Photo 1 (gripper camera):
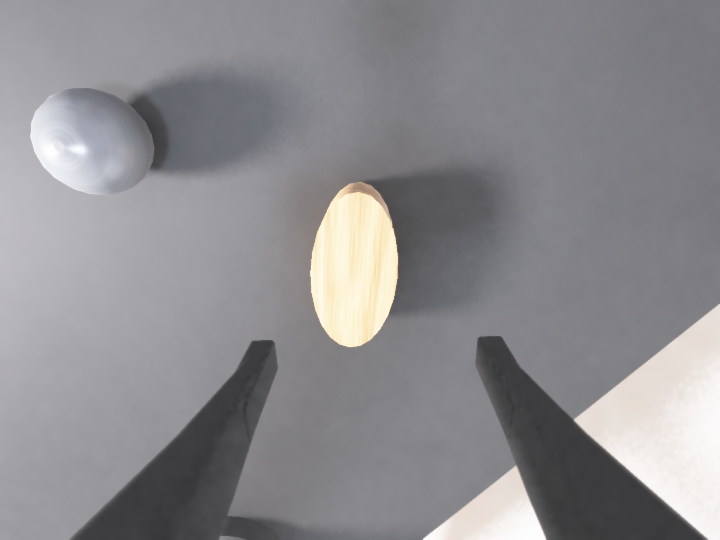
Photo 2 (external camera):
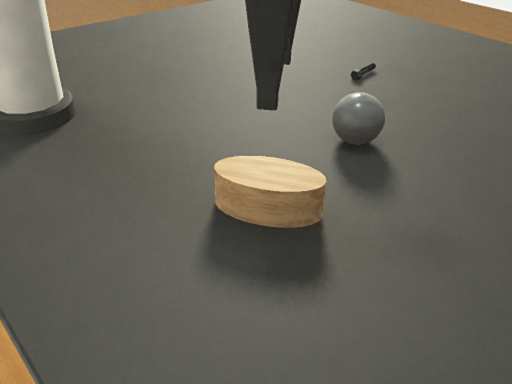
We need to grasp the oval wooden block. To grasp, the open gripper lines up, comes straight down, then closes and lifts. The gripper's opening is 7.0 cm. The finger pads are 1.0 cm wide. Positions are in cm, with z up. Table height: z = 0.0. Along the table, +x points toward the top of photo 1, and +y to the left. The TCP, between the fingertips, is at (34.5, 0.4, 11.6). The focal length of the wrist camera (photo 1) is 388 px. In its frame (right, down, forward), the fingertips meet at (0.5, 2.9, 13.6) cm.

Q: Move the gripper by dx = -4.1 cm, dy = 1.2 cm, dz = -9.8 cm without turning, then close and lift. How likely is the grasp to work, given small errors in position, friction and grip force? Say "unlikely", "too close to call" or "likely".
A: too close to call

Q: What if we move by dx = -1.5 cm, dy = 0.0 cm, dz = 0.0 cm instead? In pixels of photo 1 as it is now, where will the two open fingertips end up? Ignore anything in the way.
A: (279, 389) and (471, 387)

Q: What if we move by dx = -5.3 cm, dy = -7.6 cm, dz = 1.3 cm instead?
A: (486, 501) and (682, 501)

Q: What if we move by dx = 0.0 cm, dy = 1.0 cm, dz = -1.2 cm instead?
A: (259, 336) and (442, 333)

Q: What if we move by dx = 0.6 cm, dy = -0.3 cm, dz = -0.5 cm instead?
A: (285, 332) and (481, 328)
